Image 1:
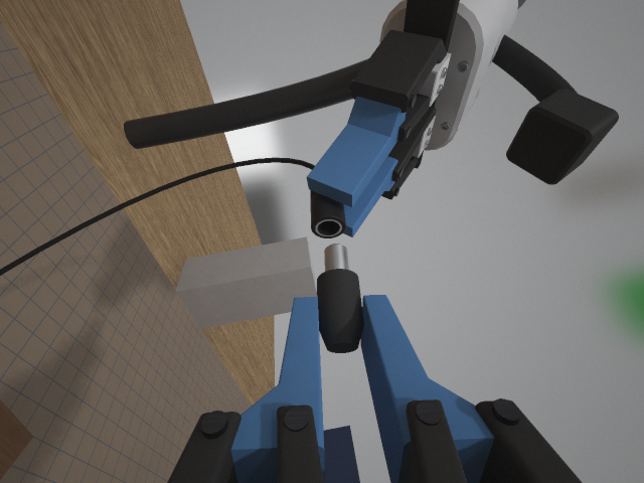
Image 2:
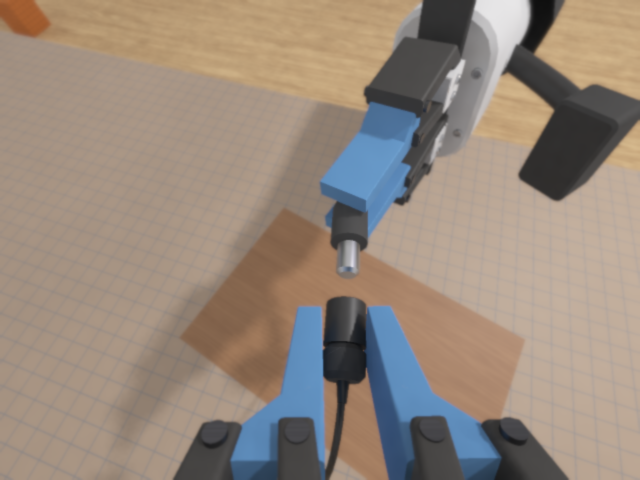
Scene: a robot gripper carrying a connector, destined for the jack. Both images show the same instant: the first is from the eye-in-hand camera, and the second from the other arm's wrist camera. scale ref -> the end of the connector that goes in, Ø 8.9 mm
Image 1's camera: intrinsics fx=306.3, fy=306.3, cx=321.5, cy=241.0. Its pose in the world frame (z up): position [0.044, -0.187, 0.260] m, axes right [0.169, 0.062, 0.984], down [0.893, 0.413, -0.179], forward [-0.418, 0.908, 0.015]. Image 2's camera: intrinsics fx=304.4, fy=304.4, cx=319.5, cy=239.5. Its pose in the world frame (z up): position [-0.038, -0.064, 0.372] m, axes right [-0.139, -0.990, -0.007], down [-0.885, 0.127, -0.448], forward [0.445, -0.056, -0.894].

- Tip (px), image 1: (335, 248)
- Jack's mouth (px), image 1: (328, 228)
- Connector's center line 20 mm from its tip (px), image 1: (338, 295)
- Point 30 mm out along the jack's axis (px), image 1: (333, 294)
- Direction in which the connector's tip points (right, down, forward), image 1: [-0.03, -0.79, 0.61]
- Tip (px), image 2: (347, 275)
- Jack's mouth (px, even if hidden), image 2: (346, 303)
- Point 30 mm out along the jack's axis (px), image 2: (349, 234)
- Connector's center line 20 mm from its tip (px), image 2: (349, 231)
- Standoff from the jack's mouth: 10.2 mm
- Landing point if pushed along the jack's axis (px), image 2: (346, 301)
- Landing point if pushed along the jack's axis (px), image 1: (333, 228)
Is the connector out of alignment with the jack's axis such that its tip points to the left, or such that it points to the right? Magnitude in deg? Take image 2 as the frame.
0.0°
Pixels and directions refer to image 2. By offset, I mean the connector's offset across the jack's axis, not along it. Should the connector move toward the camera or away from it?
away
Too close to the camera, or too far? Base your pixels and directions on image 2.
Too close.
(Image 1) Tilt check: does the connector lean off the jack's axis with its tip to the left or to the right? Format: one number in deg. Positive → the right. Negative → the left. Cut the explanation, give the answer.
0.6
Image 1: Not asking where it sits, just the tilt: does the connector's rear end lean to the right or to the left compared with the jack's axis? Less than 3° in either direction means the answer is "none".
none
